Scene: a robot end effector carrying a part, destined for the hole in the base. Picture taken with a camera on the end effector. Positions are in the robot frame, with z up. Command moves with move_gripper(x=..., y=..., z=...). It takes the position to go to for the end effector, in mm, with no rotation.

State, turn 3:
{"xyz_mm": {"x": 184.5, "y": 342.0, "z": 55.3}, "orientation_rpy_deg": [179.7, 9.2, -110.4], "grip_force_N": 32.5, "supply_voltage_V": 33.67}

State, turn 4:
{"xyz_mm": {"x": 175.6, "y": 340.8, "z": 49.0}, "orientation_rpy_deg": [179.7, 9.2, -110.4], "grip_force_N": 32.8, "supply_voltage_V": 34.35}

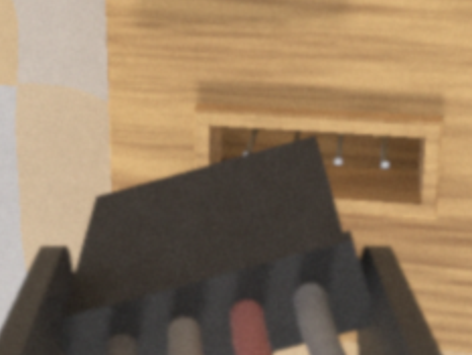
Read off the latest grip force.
32.8 N

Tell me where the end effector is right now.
{"x": 175.6, "y": 340.8, "z": 49.0}

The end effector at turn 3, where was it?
{"x": 184.5, "y": 342.0, "z": 55.3}
